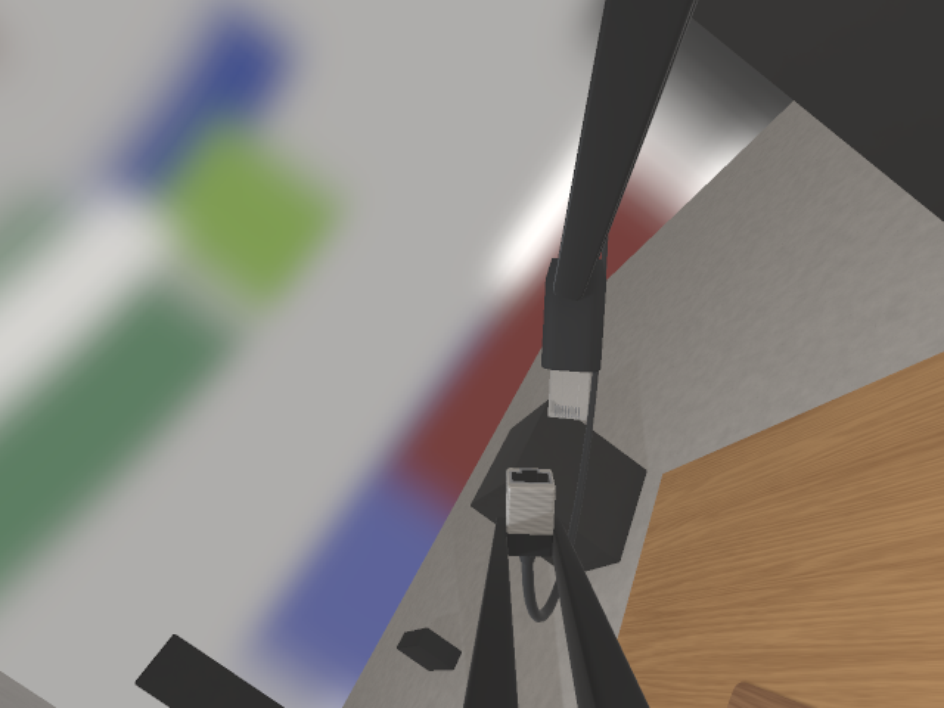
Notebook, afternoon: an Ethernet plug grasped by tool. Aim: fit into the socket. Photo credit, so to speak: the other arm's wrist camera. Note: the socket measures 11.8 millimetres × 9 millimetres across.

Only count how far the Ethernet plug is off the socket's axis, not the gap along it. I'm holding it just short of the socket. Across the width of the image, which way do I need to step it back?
To the left.
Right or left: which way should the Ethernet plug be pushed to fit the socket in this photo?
It should be pushed to the left.
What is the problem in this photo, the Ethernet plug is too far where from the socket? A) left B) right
B
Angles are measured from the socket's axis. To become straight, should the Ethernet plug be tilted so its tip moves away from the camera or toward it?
It should be tilted so its tip moves away from the camera.
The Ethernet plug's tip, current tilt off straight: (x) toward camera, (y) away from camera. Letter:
x
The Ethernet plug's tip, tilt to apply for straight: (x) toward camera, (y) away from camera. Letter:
y
